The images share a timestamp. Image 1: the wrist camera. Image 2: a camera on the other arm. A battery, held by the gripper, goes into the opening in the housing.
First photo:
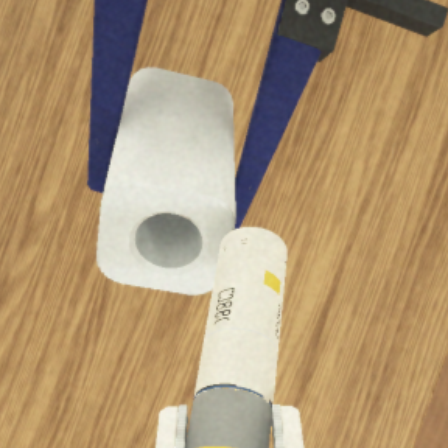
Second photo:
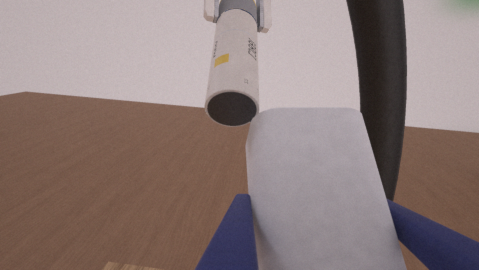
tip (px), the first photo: [253, 250]
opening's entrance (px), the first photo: [168, 245]
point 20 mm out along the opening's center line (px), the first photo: [163, 292]
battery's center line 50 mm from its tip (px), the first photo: [232, 412]
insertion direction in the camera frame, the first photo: [-0.02, -0.74, 0.67]
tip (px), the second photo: [231, 110]
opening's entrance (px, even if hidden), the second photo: [294, 132]
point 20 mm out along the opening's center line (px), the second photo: [287, 86]
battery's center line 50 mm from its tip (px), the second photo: [236, 27]
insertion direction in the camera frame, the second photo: [0.05, 0.90, -0.44]
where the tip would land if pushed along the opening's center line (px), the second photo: [232, 123]
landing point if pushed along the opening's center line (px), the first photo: [253, 239]
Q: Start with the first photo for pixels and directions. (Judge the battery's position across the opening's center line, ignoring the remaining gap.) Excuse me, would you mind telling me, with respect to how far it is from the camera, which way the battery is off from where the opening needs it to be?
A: Too near the camera
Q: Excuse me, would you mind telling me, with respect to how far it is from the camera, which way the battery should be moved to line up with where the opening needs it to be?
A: Farther from the camera
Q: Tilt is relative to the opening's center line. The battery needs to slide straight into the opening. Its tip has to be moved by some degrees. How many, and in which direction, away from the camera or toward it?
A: 10 degrees, away from the camera.
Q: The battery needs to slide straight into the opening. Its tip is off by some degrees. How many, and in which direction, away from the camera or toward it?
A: 10 degrees, toward the camera.
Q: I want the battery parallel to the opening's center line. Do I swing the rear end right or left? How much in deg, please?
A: right, 7 degrees
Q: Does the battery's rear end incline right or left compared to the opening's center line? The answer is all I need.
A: left
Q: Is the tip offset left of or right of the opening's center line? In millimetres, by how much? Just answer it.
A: right, 23 mm
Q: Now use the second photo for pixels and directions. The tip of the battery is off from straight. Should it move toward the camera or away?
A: away
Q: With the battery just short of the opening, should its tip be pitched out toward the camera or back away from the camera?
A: Back away from the camera
